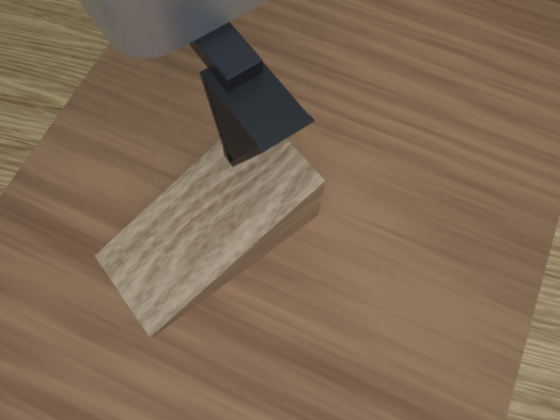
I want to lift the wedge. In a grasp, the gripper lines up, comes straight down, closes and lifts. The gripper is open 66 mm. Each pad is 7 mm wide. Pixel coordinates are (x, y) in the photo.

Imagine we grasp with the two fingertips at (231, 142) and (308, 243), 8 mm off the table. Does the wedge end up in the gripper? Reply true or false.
true
